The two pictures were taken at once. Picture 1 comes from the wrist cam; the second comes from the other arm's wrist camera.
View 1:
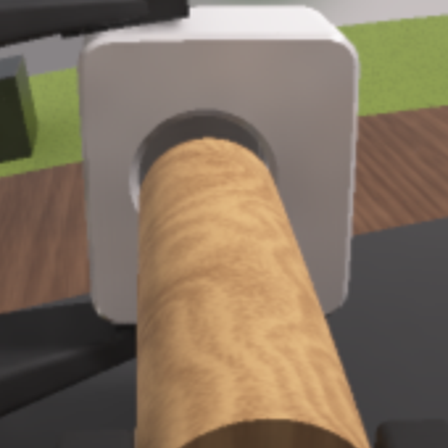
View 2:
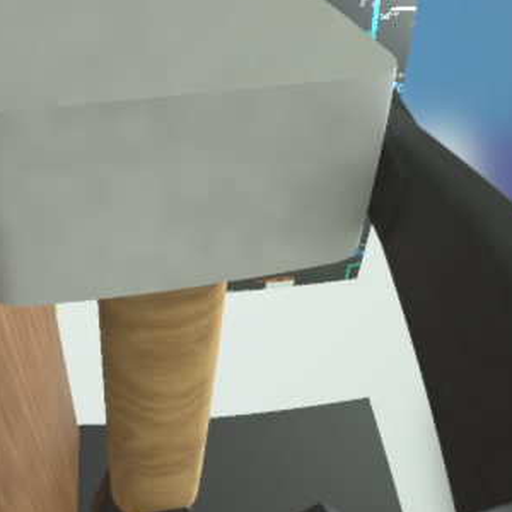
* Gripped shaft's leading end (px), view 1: (208, 205)
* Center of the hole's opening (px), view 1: (204, 180)
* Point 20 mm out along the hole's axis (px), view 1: (210, 212)
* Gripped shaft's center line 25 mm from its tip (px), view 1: (216, 250)
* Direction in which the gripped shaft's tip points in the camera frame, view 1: [-0.01, -0.54, 0.84]
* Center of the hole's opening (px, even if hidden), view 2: (162, 198)
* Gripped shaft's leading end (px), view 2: (161, 257)
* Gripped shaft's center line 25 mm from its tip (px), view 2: (160, 331)
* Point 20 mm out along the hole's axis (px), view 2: (160, 269)
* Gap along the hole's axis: 16 mm
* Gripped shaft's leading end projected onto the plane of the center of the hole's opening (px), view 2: (163, 199)
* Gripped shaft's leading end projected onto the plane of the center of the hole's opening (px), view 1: (203, 180)
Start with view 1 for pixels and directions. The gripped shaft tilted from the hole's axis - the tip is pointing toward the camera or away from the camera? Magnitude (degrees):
0°
